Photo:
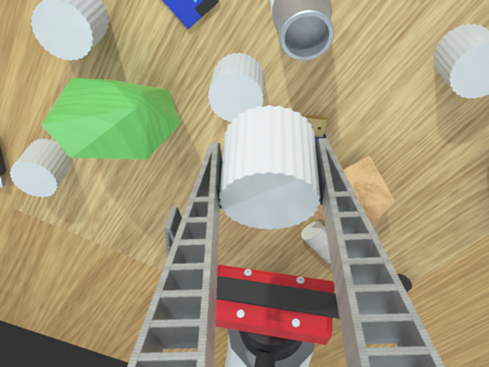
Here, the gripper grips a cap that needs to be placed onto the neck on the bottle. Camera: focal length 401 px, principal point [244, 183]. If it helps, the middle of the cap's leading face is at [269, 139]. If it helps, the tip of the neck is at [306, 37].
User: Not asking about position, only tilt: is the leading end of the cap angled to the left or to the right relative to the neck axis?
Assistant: right
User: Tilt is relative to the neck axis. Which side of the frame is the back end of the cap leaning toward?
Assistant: Left
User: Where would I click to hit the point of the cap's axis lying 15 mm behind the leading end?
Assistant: [269, 175]
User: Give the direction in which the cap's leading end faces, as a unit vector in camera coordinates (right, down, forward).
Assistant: [0.04, -0.80, 0.60]
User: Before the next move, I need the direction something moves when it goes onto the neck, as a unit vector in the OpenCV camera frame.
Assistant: [-0.01, -0.76, 0.64]
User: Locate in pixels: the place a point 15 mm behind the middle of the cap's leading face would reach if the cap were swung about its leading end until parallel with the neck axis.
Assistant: [271, 174]
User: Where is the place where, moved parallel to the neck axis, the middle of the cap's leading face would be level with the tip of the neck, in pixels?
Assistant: [263, 44]
